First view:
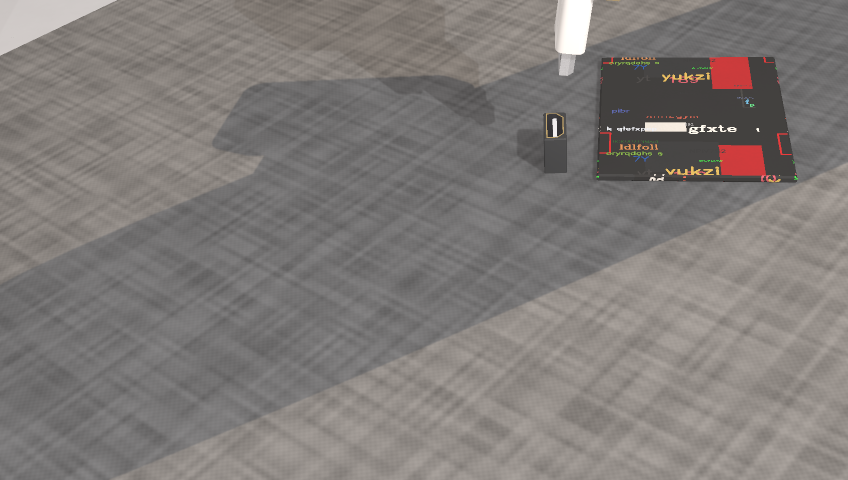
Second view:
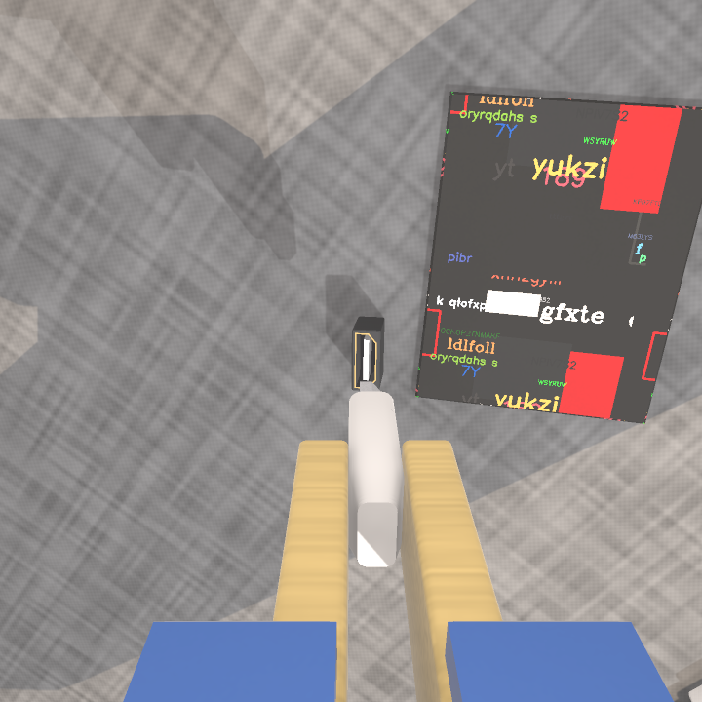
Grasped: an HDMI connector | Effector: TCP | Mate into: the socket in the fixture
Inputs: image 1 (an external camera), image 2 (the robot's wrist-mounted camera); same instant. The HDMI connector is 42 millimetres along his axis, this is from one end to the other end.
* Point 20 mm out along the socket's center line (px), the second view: [355, 390]
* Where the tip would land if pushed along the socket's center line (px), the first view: [566, 129]
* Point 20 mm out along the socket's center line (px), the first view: [554, 71]
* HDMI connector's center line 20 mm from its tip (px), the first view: [574, 8]
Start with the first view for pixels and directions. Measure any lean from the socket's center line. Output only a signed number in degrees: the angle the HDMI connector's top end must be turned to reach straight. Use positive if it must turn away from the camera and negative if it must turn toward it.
4
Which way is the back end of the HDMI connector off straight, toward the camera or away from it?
Toward the camera, by 4°.
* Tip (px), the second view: [369, 409]
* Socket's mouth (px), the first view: [554, 125]
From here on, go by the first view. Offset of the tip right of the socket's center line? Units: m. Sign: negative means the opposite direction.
0.0037
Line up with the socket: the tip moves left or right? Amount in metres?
Left, 0.0037 m
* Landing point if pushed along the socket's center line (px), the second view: [379, 372]
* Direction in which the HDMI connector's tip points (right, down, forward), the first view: [-0.05, 0.75, 0.66]
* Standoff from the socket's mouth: 0.0240 m
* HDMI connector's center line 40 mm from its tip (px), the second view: [376, 529]
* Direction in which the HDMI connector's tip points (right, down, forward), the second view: [0.00, -0.39, 0.92]
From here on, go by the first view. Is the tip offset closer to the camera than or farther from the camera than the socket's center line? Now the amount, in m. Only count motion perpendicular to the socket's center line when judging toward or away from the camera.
Closer, 0.0027 m
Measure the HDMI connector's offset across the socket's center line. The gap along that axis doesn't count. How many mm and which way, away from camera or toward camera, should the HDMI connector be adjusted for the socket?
2.7 mm away from the camera.
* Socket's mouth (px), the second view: [365, 361]
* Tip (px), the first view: [565, 64]
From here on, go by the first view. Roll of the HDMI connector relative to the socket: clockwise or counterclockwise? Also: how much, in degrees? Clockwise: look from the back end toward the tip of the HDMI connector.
0°
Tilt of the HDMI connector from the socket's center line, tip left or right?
Left
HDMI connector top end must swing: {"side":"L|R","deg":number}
{"side":"L","deg":8}
